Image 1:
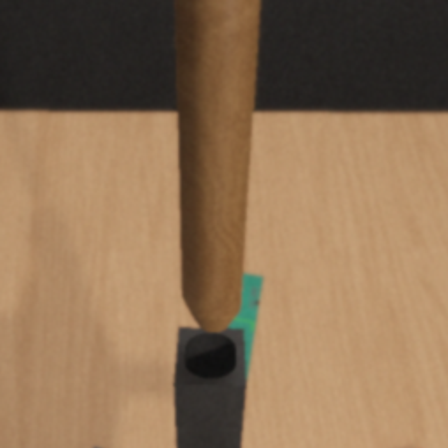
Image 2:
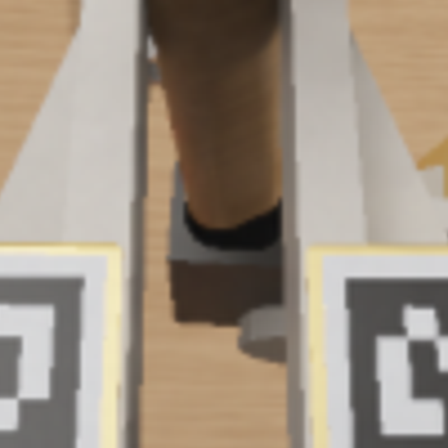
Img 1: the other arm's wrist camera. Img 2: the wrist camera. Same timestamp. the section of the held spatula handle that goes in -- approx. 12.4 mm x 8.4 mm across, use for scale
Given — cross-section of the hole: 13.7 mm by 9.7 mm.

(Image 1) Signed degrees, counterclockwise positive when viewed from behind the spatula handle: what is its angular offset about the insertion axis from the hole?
+27.6

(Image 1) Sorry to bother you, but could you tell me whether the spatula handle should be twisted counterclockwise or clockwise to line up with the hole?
Clockwise

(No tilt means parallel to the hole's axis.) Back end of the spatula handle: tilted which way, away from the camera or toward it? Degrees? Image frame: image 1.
Away from the camera, 2.7°

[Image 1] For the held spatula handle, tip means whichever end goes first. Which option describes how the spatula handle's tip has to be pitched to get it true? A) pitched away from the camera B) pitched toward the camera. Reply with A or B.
A

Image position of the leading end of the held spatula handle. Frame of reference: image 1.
(210, 320)

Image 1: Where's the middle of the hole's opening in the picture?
(210, 354)

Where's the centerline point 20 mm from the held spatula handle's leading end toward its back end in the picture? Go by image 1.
(212, 207)

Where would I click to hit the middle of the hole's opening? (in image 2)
(235, 213)

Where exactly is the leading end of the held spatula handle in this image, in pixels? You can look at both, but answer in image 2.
(236, 198)

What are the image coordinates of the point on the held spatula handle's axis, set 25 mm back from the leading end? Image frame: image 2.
(228, 131)

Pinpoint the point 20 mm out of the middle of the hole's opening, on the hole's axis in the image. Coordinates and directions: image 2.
(237, 165)

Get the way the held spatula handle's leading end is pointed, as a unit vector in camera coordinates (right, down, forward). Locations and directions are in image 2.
[0.06, 0.50, 0.86]

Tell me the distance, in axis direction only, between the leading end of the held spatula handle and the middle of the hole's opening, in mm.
7.5

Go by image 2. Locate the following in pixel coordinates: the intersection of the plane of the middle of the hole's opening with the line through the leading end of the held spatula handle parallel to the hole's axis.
(235, 214)

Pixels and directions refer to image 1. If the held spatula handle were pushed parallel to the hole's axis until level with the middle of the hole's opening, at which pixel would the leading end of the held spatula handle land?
(209, 354)

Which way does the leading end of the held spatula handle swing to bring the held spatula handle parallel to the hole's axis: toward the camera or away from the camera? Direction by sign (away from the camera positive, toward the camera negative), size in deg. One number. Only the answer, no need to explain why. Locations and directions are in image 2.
0.0

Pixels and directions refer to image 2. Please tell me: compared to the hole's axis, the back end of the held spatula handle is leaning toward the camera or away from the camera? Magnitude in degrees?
0.0°

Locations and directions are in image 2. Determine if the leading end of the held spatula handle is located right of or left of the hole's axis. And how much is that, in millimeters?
0.0 mm

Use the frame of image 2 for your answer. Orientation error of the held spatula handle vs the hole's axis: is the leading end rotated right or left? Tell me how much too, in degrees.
2.7° right

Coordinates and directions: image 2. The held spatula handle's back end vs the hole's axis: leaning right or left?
Left
